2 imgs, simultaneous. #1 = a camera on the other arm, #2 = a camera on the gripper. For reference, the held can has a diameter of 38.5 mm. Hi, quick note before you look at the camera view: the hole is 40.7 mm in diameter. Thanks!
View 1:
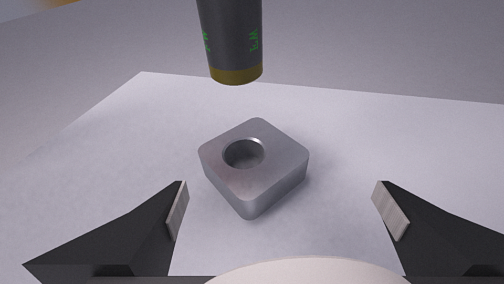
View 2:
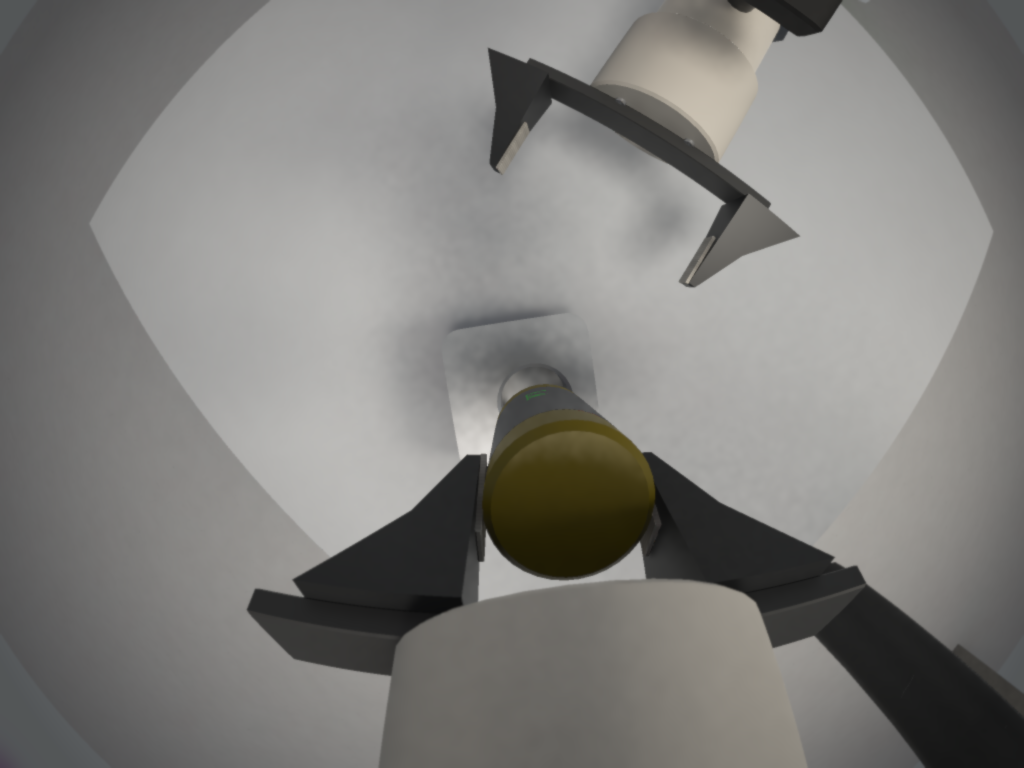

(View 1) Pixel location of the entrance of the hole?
(244, 151)

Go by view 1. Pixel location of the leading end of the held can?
(236, 74)

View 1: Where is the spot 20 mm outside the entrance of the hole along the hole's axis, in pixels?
(242, 136)

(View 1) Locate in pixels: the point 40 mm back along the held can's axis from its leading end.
(230, 12)

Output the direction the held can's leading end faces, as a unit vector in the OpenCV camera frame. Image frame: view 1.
[0.04, 0.72, 0.69]

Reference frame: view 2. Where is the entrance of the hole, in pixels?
(535, 401)

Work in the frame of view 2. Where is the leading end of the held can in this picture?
(544, 432)

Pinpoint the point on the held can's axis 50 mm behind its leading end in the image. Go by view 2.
(558, 470)

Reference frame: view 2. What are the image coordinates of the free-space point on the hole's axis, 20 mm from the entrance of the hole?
(537, 407)

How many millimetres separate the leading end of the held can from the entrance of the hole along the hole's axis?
81.6 mm

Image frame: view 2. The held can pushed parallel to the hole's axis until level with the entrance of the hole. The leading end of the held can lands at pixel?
(534, 402)

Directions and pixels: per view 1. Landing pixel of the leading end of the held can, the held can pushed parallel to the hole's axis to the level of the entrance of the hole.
(244, 151)

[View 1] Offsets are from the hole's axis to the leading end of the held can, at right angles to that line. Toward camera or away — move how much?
1.0 mm toward the camera.

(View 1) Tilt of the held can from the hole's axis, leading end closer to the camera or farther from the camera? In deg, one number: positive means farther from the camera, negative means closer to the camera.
0

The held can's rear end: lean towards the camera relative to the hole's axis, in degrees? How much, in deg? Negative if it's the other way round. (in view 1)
0
